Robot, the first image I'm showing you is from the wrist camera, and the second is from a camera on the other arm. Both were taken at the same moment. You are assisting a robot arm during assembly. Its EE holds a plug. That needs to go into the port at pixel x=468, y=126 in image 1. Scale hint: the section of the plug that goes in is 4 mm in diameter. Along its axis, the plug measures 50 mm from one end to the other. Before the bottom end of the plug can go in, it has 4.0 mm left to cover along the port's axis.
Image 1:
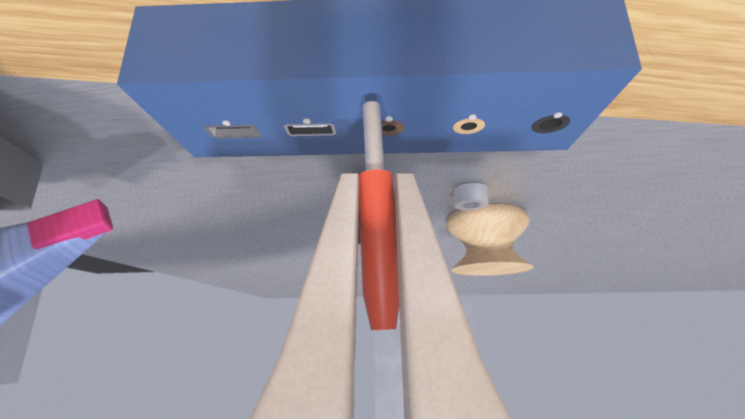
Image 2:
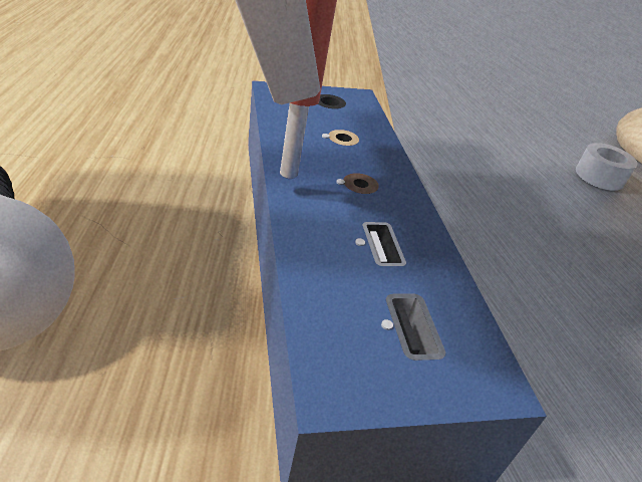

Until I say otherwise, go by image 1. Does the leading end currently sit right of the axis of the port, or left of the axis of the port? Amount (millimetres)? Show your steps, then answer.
Leading end at [371, 103], port at [468, 126]
Gap along the axis ≈ 4.0 mm
Pushed straight in, it lands at [371, 89]
Its miss has a component of 95.2 px left
Scale that way ≈ 3.96 px/mm
Offset = 95.2 / 3.96 = 24.0 mm
So: 24.0 mm left

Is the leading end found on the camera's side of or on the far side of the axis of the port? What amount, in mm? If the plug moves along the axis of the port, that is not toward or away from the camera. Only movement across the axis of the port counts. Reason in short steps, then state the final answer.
Image 1: leading end at [371, 103], port at [468, 126]
Image 2: leading end at [288, 175], port at [343, 137]
Let g be the gap along the axis, d the offset away from image 1's camera, and s the offset to the right in image 1
s ≈ -24.0 mm
In image 1 it looks -8.0 mm out along the axis: 0.87 g + 0.48 d + 0.06 s = -8.0
In image 2 it looks -10.4 mm across the axis (right is positive): 0.93 d - 0.38 s = -10.4
Solving: g = 4.0 mm, d = -21.0 mm
So: 21.0 mm to the camera's side

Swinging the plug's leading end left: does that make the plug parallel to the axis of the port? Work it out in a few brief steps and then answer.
Leading end at [371, 103]
50 mm back along its center line: [383, 329]
If it were straight, that would be at [371, 329]
The difference has a component of 11.3 px right
At about 5.11 px/mm, that's 11.3 / 5.11 = 2.2 mm
Its tail end leans asin(2.2 / 50) = 3° that way, so its leading end points left
So: No

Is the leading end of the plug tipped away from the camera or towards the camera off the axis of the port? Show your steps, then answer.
If it were straight, the plug would be seen about 57° from end-on
It's seen about 59° from end-on
Its tail end leans 59 - 57 = 2° away from the camera, so its leading end points towards the camera
So: Towards
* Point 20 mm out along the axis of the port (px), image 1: [474, 194]
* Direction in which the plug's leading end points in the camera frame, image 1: [-0.05, -0.96, 0.29]
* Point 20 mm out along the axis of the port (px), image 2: [357, 65]
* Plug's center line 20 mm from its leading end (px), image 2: [301, 88]
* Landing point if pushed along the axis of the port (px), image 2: [286, 190]

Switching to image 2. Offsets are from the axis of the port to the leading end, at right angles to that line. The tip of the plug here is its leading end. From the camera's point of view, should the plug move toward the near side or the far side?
Toward the far side.

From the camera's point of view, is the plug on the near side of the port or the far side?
The near side.
